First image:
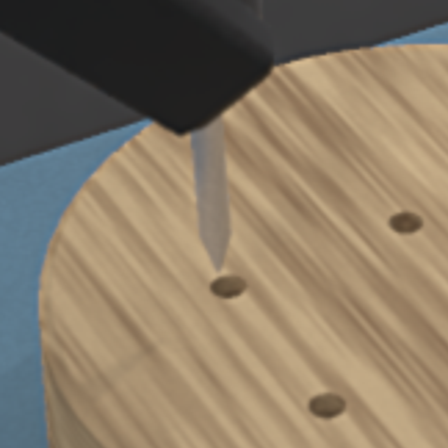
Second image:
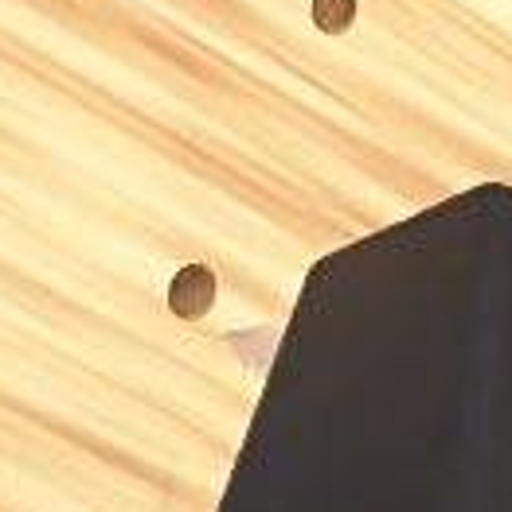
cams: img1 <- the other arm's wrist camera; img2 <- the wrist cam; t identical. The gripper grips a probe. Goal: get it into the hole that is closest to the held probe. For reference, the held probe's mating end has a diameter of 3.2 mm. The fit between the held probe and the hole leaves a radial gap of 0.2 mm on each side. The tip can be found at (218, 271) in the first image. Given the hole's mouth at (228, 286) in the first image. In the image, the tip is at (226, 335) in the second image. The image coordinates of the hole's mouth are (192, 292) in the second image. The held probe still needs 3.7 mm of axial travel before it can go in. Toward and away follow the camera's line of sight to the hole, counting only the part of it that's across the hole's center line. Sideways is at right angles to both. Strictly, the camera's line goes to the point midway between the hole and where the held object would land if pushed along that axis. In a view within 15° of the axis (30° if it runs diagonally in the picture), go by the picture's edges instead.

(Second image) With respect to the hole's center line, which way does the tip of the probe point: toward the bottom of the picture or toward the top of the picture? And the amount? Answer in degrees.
Up, 1°
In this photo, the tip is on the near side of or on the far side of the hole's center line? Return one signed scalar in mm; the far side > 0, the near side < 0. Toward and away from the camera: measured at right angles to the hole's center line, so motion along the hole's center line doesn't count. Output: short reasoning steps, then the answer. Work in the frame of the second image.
The second image: tip at (226, 335), hole at (192, 292)
The first image: tip at (218, 271), hole at (228, 286)
Let g be the gap along the axis, d the offset away from the second image's camera, and s the offset downward in the second image
s ≈ 1.9 mm
In the second image it looks 2.7 mm out along the axis: 0.52 g + 0.86 d - 0.01 s = 2.7
In the first image it looks 1.5 mm out along the axis: 0.76 g - 0.51 d - 0.4 s = 1.5
Solving: g = 3.6 mm, d = 1.0 mm
Final answer: 1.0
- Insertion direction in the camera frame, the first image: [-0.10, 0.81, 0.58]
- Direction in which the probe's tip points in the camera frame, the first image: [-0.05, 0.82, 0.57]
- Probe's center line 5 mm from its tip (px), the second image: (265, 349)
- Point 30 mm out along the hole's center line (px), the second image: (474, 370)
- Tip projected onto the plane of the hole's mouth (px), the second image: (196, 326)
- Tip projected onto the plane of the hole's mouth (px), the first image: (219, 299)
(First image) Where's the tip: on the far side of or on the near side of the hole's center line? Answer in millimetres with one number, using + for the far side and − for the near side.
-1.9
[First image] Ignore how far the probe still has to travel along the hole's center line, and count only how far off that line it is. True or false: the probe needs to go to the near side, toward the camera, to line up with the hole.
False
